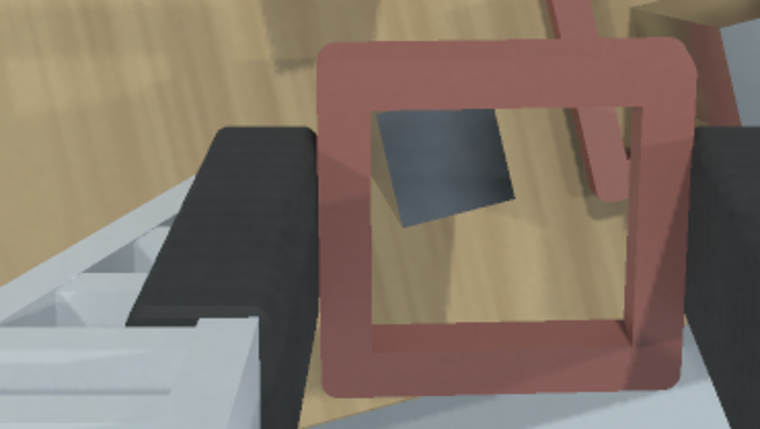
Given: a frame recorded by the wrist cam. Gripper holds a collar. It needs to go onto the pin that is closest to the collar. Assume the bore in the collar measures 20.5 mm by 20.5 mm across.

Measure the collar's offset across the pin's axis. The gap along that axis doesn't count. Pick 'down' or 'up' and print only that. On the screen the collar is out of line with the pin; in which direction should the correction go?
up
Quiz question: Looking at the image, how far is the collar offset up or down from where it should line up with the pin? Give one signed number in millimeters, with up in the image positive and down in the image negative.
-2 mm
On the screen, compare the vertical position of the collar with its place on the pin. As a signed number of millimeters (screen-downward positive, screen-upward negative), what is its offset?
+2 mm
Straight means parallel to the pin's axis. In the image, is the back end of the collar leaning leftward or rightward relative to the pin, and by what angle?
Leftward, 4°
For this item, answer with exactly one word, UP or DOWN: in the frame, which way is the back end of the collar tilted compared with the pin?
DOWN
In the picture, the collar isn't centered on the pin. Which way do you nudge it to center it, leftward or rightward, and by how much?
Leftward, 2 mm
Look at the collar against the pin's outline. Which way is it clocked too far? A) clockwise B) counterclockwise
A
